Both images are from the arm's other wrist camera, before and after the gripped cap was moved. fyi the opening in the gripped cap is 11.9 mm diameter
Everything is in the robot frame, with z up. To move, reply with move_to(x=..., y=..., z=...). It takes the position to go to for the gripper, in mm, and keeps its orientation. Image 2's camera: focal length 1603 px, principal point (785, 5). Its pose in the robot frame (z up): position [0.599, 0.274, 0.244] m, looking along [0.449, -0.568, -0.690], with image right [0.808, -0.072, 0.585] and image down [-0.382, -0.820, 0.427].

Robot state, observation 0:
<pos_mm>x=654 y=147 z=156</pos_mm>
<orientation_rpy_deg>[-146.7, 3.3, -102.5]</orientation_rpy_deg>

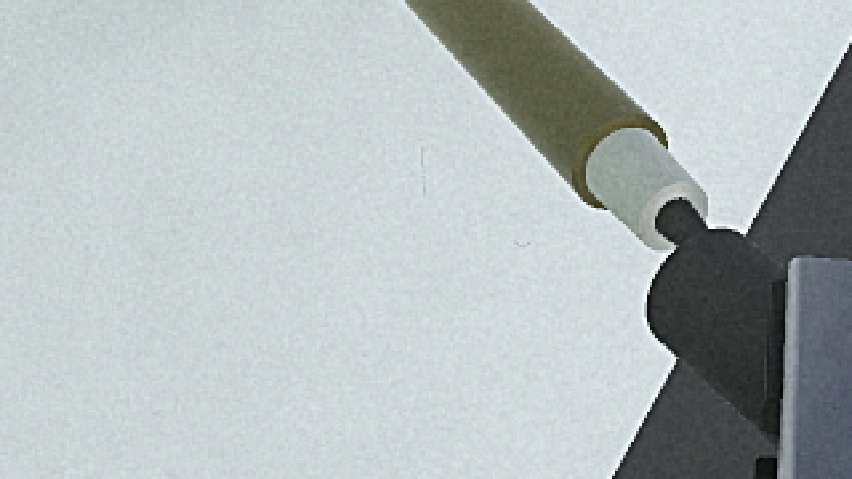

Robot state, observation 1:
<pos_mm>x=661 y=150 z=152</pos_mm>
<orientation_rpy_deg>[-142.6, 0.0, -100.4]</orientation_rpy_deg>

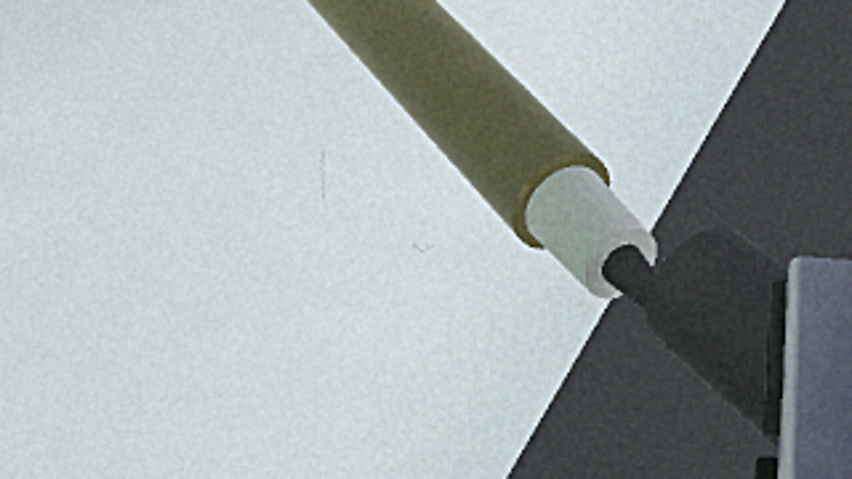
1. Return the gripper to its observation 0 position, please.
move_to(x=654, y=147, z=156)
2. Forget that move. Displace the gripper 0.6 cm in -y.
move_to(x=661, y=144, z=152)
